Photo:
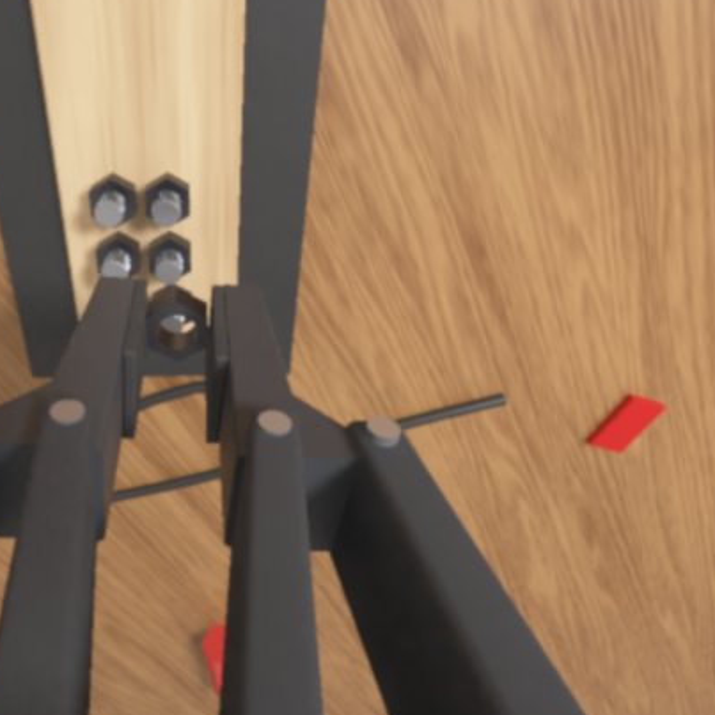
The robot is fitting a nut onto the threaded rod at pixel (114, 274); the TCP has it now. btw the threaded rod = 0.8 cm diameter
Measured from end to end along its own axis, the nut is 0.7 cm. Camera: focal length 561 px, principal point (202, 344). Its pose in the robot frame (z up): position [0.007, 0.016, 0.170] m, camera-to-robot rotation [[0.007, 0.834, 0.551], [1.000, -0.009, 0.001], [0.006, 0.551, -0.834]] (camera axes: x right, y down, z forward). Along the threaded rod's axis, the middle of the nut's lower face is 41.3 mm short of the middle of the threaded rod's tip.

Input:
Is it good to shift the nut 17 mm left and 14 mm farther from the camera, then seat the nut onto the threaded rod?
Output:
Yes. It's already straight, so go ahead.

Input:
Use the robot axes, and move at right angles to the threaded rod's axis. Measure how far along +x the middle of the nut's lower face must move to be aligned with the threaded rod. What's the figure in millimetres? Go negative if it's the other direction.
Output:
10

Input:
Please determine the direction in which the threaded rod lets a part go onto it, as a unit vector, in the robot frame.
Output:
[0.00, 0.00, -1.00]

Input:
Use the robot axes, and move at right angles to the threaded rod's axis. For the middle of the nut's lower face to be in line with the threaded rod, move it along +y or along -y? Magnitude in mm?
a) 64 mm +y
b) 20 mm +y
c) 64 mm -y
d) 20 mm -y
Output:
d

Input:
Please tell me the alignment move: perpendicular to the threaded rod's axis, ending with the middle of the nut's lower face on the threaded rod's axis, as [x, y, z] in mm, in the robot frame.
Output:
[10.0, -20.1, 0.0]

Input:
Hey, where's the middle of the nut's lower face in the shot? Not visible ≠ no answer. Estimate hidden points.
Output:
(177, 316)

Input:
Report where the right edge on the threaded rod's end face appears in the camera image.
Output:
(127, 276)

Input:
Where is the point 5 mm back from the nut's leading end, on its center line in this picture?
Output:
(177, 328)

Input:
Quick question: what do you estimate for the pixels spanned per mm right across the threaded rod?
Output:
3.5

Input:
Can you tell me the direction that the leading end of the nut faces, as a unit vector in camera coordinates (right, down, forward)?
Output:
[-0.01, -0.55, 0.83]

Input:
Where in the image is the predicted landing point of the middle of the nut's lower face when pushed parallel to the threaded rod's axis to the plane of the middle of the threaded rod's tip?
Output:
(182, 241)

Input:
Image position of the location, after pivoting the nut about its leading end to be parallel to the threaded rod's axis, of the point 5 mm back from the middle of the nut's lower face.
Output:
(177, 328)
